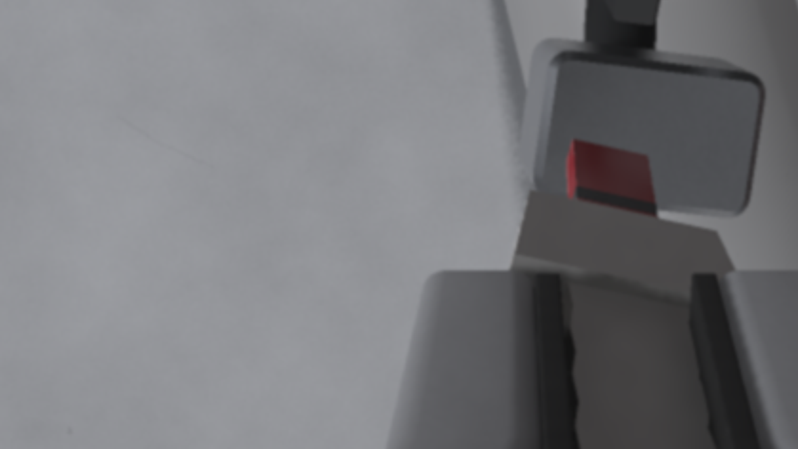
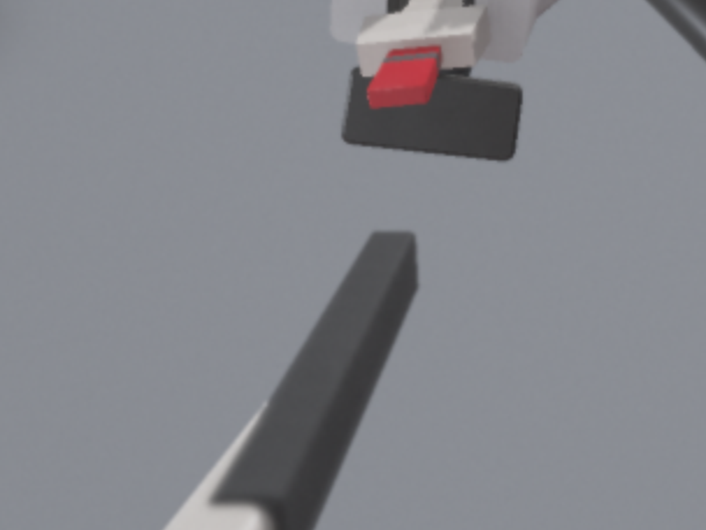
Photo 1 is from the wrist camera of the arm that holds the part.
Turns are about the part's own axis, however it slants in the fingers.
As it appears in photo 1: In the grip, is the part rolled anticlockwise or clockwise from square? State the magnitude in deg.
Clockwise, 13°

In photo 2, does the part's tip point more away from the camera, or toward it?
Toward

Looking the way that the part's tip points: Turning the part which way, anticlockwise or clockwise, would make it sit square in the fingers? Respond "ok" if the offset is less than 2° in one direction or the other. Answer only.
Anticlockwise

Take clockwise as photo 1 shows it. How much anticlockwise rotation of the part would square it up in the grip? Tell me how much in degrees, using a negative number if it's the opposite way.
+13

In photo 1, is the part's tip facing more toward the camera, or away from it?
Away
